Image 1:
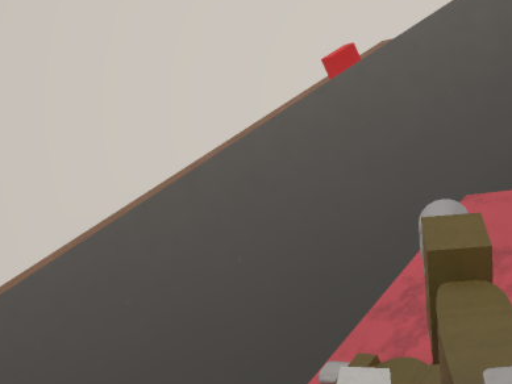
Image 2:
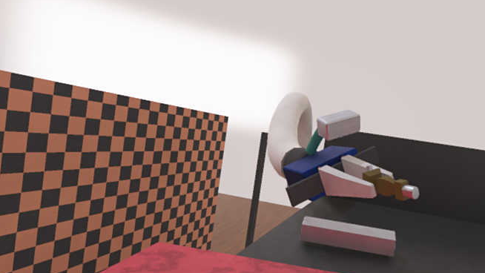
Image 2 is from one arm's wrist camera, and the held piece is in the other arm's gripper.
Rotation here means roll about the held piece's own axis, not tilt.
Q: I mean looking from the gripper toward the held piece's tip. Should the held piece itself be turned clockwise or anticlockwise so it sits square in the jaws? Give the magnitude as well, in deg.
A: 9 deg clockwise
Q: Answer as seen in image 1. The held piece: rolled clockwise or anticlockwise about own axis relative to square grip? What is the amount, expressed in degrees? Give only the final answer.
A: 9 deg anticlockwise
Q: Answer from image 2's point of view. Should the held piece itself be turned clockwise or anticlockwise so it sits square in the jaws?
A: Anticlockwise
